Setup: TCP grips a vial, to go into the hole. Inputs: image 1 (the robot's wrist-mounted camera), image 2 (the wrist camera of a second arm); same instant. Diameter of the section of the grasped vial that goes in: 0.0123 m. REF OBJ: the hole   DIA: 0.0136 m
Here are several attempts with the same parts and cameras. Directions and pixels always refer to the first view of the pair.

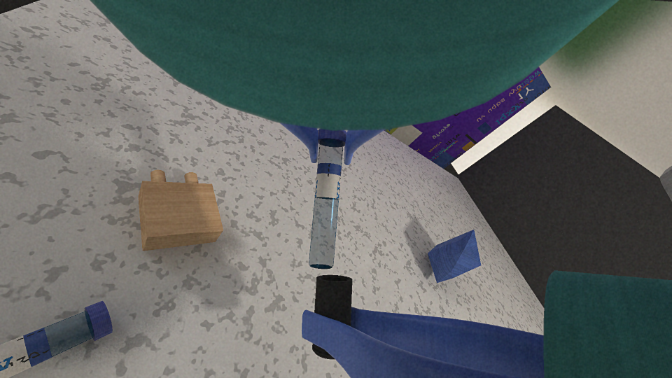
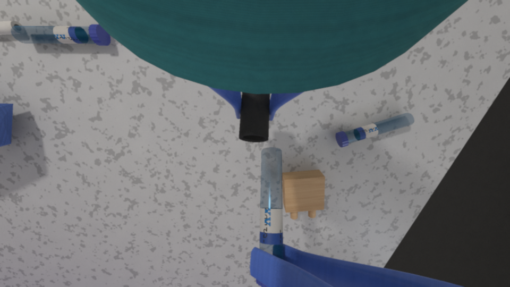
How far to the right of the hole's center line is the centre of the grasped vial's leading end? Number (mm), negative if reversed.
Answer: -7.2

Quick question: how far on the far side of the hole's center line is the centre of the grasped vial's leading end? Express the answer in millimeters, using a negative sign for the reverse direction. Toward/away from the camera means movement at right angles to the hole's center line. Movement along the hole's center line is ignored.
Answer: -8.9

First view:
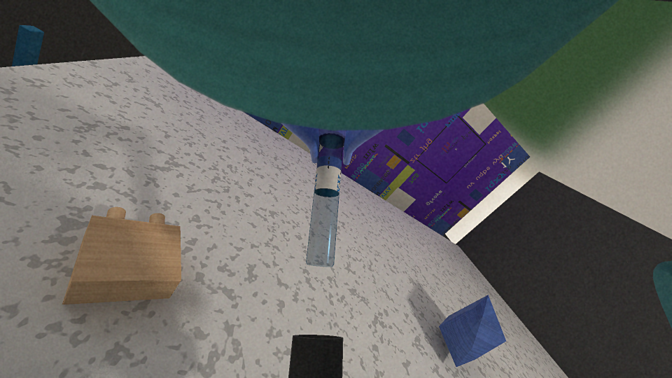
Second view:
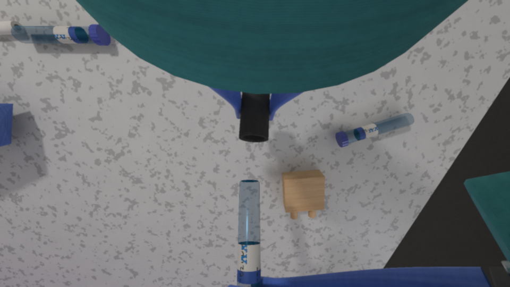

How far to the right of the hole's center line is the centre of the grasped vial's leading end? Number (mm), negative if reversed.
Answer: -1.1

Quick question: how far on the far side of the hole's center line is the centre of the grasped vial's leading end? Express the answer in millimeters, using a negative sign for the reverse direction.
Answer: 3.0

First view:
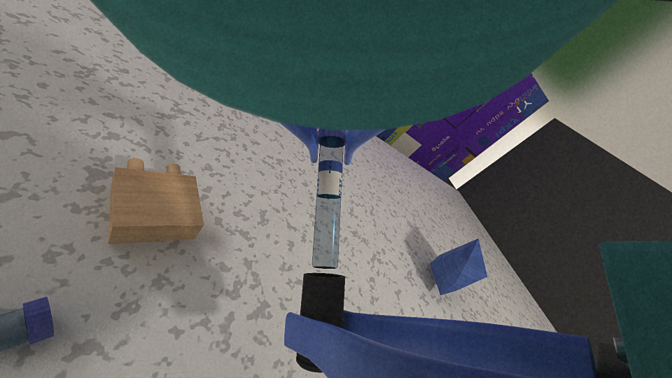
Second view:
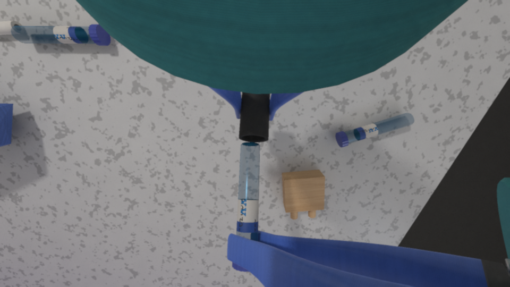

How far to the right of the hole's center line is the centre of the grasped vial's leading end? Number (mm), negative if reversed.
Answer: -0.1

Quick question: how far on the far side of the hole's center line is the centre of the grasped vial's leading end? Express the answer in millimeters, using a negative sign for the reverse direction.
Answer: 3.0

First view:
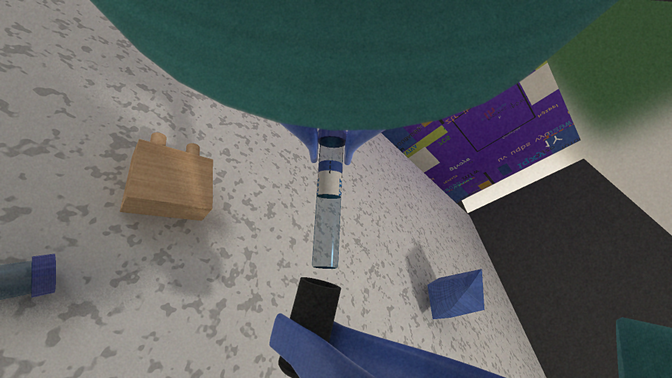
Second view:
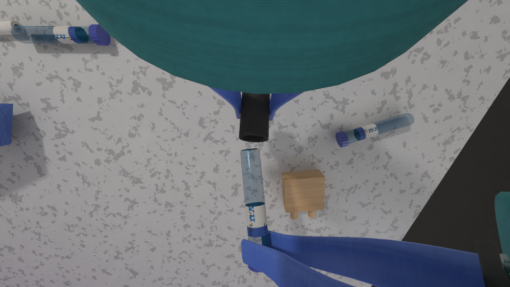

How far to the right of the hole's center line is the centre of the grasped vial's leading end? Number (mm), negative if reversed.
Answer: 0.1

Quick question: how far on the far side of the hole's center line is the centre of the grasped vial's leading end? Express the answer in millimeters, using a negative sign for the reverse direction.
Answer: 3.0

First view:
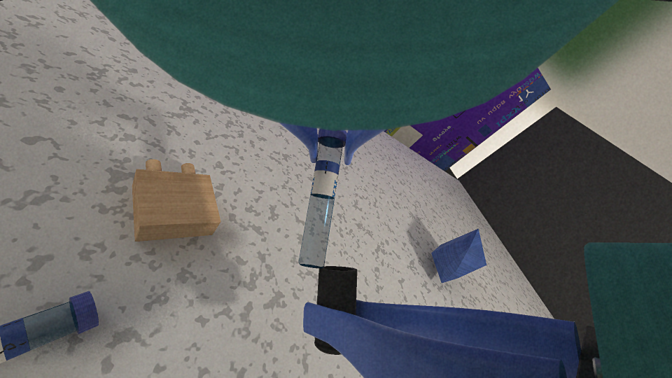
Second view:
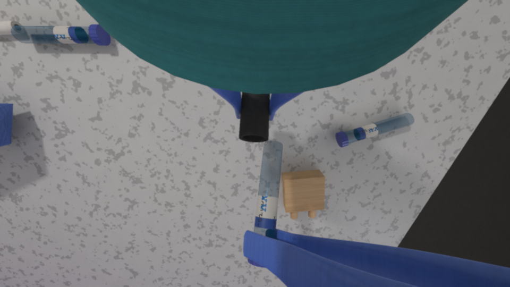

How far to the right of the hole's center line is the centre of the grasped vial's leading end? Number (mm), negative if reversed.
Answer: -13.1

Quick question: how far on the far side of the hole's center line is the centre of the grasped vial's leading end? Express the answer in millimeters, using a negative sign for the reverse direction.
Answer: -4.9
